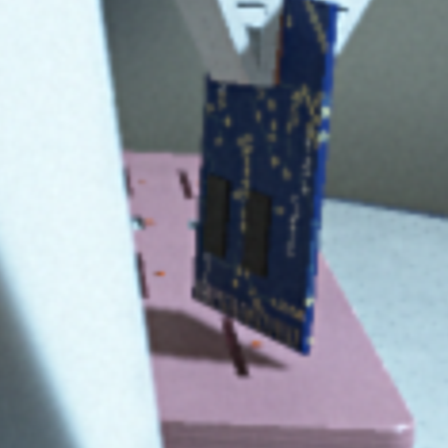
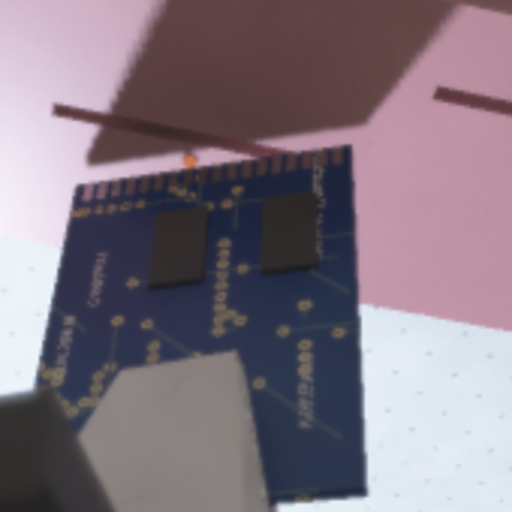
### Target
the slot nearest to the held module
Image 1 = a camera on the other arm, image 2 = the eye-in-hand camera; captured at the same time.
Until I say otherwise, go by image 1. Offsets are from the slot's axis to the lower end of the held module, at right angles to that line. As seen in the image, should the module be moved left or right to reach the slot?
Left

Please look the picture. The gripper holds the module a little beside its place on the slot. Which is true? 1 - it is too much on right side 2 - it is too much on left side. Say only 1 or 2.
1

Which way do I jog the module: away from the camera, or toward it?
toward

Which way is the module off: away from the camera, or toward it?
away

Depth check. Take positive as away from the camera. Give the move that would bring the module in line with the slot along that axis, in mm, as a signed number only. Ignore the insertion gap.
-3.1
